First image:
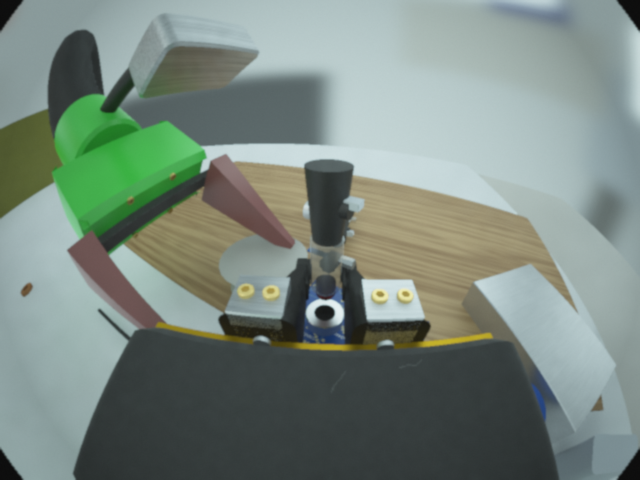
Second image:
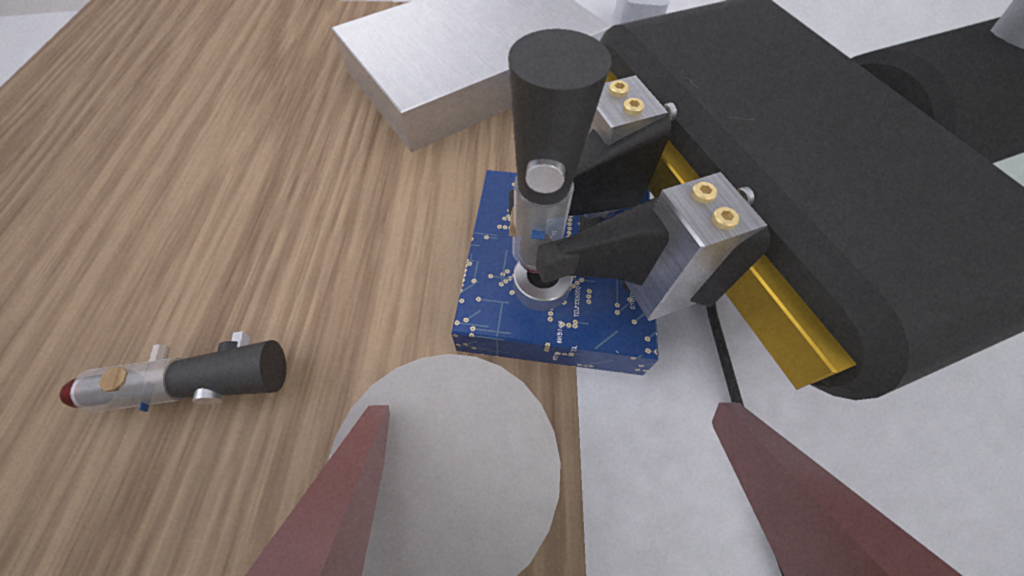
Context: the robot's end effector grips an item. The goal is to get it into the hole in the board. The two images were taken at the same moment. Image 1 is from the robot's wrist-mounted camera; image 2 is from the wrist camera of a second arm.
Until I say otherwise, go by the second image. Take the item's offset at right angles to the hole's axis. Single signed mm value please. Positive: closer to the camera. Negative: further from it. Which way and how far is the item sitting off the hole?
1.9
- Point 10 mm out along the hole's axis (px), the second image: [546, 257]
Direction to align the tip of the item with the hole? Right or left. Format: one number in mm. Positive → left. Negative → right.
-3.2
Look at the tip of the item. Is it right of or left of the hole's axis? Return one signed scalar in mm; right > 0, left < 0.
-3.2
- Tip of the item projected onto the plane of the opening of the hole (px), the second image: [532, 277]
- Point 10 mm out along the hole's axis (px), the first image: [325, 299]
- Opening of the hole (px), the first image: [324, 312]
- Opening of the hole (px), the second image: [543, 274]
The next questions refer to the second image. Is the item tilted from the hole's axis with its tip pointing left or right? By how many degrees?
0°
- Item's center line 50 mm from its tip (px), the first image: [328, 199]
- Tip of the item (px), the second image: [534, 262]
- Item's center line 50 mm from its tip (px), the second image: [551, 124]
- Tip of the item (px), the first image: [325, 295]
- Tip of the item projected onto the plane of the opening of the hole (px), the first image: [325, 306]
